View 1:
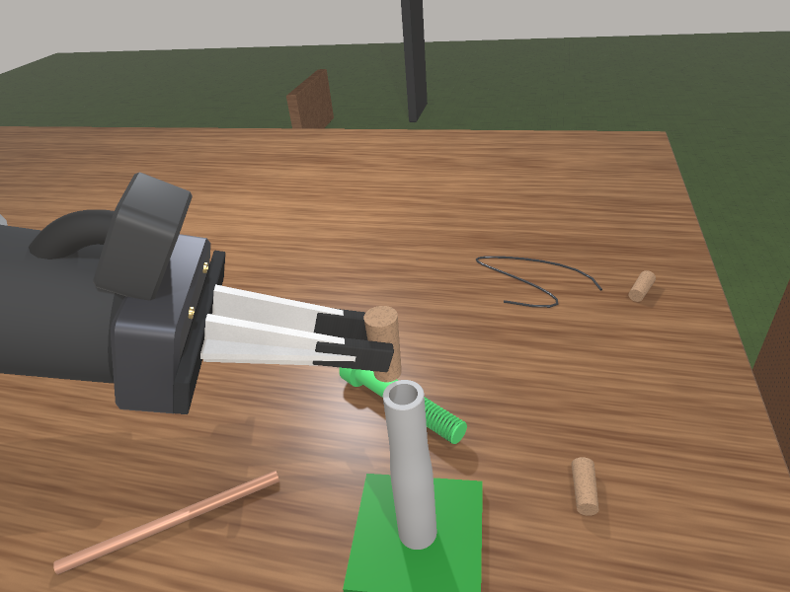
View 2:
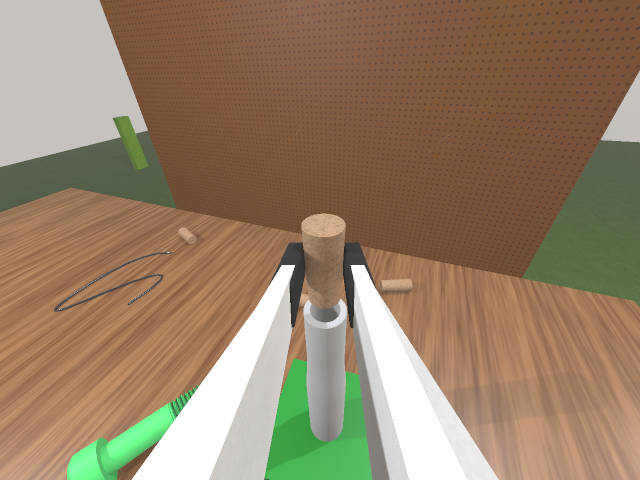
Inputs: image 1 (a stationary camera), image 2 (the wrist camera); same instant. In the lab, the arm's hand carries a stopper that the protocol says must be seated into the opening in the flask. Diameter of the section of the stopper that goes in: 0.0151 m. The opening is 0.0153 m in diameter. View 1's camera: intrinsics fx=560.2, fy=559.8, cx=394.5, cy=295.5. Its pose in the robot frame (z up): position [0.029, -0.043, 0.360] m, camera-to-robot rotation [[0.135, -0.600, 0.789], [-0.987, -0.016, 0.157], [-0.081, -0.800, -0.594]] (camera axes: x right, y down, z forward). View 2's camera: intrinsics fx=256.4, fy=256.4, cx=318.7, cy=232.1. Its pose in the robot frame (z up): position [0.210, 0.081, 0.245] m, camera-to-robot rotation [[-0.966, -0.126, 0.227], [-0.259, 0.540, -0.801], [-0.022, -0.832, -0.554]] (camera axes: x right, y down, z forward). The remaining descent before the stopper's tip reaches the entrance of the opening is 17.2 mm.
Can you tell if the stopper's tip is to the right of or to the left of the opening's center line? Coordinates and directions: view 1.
left

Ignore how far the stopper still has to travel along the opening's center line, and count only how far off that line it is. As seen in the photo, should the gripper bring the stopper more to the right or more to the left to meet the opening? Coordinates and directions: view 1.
It should bring it more to the right.

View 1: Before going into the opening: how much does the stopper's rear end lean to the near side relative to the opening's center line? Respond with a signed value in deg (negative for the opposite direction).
0
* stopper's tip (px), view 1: (387, 372)
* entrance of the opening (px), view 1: (403, 394)
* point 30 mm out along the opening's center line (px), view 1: (398, 352)
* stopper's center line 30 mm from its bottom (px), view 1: (382, 327)
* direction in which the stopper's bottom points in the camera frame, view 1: [0.08, 0.80, 0.59]
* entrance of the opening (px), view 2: (325, 309)
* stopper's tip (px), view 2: (324, 295)
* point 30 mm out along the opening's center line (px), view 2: (324, 263)
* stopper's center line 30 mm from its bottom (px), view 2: (323, 240)
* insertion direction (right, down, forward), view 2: [0.02, 0.83, 0.55]
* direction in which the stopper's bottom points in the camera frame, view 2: [0.02, 0.83, 0.55]
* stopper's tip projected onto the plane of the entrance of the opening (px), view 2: (324, 320)
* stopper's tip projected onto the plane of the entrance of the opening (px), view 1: (390, 395)
